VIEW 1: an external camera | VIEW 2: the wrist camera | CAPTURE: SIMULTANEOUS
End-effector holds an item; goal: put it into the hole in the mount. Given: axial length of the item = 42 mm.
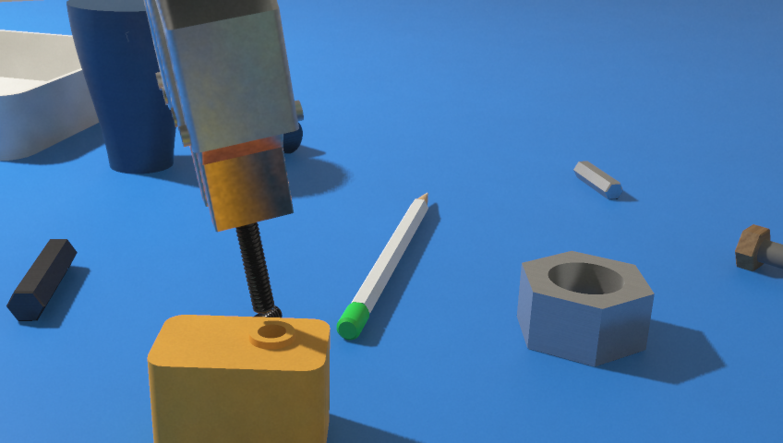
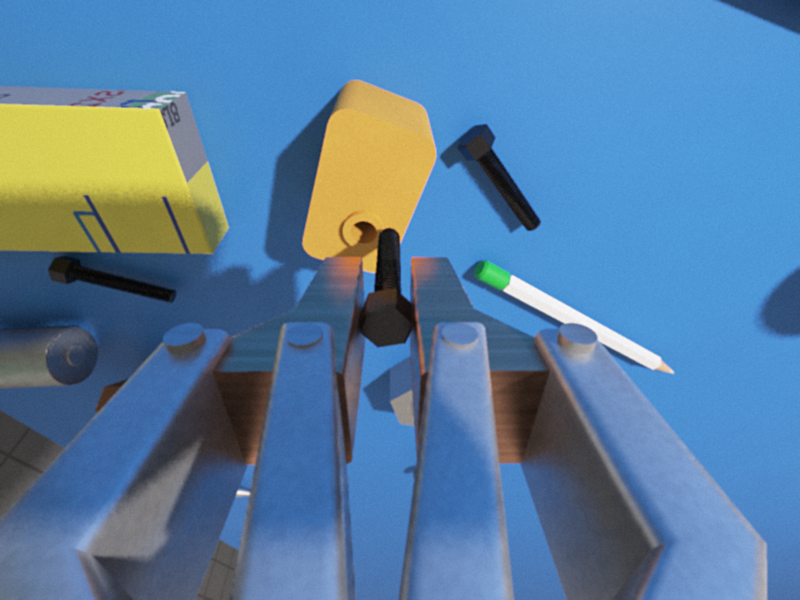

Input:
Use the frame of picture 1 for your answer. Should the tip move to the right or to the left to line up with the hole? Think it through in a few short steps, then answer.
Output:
Tip at [264, 308], hole at [271, 331]
Gap along the axis ≈ 3.2 mm
Pushed straight in, it lands at [264, 319]
Its miss has a component of 7.3 px to the left
Scale that way ≈ 3.84 px/mm
Offset = 7.3 / 3.84 = 1.9 mm
Answer: right

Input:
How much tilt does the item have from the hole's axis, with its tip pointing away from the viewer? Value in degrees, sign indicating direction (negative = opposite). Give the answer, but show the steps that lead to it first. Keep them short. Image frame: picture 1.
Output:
If it were straight, the item would be seen about 63° from end-on
It's seen about 61° from end-on
Its rear end leans 63 - 61 = 2° toward the viewer, so its tip points away from the viewer
Answer: 2

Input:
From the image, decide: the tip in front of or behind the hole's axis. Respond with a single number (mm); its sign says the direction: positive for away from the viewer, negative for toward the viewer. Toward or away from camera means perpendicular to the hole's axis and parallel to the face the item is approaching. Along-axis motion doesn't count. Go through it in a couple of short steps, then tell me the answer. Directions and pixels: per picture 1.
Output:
Picture 1: tip at [264, 308], hole at [271, 331]
Picture 2: tip at [389, 237], hole at [363, 232]
Let g be the gap along the axis, d the offset away from picture 1's camera, and s the offset to the right in picture 1
s ≈ -1.9 mm
In picture 1 it looks 6.1 mm out along the axis: 0.88 g + 0.47 d = 6.1
In picture 2 it looks 7.1 mm across the axis (right is positive): 1.0 d - 0.05 s = 7.1
Solving: g = 3.2 mm, d = 7.0 mm
Answer: 7.0
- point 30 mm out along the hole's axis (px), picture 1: [269, 223]
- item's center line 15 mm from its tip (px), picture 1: [253, 258]
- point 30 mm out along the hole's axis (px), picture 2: [356, 304]
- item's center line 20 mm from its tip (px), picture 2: [388, 271]
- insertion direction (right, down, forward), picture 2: [-0.02, -0.67, 0.74]
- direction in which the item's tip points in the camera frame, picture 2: [-0.01, -0.54, 0.84]
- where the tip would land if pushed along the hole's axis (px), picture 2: [389, 230]

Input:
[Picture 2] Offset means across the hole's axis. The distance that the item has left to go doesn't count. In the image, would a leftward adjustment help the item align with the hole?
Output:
Yes

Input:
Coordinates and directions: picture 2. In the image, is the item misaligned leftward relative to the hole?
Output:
No
